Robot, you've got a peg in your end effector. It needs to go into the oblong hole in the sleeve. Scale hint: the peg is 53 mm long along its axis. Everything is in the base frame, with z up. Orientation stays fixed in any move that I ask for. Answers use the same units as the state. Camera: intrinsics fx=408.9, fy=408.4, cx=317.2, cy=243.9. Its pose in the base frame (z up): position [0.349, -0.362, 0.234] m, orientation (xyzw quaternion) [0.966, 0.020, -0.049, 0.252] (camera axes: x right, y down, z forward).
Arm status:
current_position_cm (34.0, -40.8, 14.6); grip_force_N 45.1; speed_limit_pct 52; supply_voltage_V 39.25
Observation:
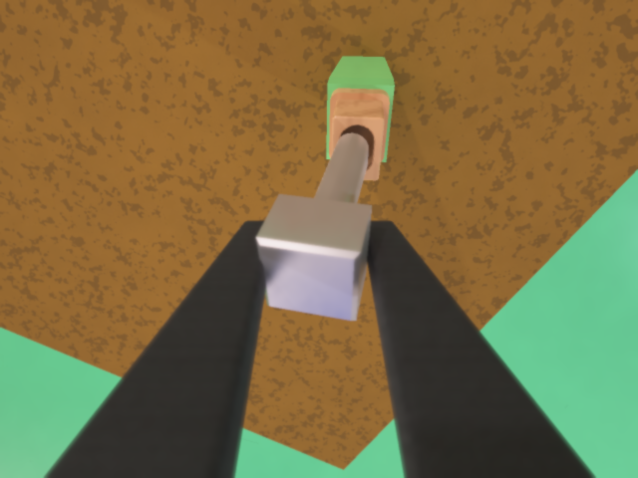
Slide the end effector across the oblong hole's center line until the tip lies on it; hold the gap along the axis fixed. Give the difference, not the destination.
(0.1, 0.0, 0.0)
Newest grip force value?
45.1 N
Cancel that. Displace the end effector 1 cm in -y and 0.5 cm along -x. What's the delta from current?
(-0.5, -1.0, 0.0)
